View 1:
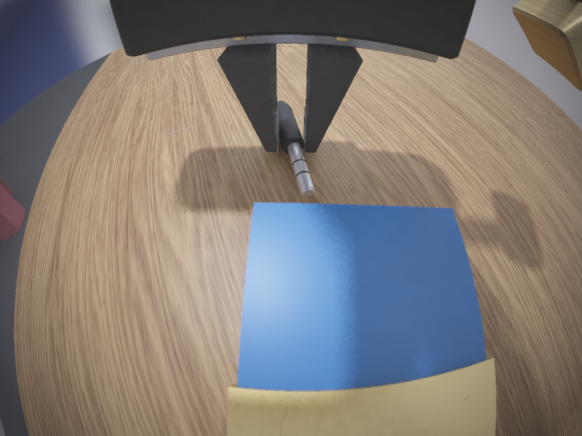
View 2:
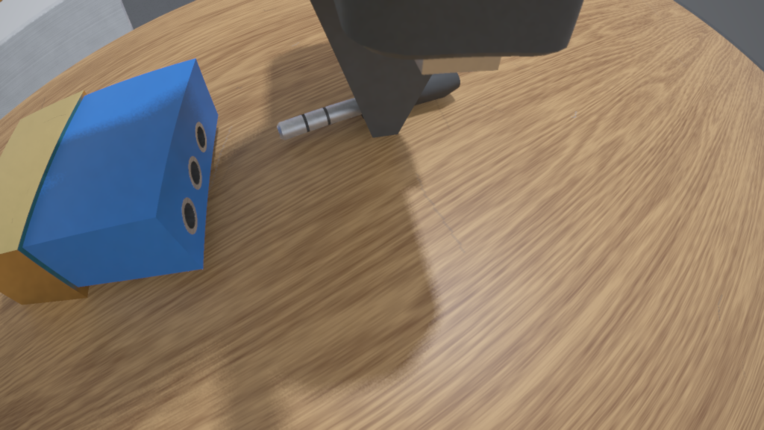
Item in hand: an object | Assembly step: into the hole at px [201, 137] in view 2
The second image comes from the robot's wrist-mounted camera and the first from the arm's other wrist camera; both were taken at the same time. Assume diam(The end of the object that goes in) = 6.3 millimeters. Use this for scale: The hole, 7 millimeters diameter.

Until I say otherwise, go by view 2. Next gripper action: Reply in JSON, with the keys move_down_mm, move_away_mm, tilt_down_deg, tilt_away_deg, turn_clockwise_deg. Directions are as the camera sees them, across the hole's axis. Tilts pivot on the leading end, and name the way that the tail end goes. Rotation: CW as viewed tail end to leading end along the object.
{"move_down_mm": -3.7, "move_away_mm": -10.3, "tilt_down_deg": 9, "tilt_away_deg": -9, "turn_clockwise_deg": 0}
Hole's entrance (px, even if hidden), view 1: x=326, y=231
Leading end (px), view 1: x=308, y=193
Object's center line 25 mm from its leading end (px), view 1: x=295, y=152
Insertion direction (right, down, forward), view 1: [-0.02, 0.84, -0.54]
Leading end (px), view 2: x=278, y=132
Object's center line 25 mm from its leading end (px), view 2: x=348, y=109
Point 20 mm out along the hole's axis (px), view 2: x=261, y=124
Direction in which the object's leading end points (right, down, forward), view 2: [-0.91, 0.36, -0.20]
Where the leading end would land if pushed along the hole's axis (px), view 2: x=212, y=145
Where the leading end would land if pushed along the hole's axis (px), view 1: x=309, y=244
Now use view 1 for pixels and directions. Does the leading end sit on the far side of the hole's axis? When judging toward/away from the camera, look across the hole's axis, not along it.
Yes
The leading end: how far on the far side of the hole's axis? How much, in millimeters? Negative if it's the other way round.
9.0
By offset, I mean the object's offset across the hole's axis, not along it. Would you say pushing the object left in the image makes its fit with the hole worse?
Yes
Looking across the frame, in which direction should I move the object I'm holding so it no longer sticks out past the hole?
To the right.
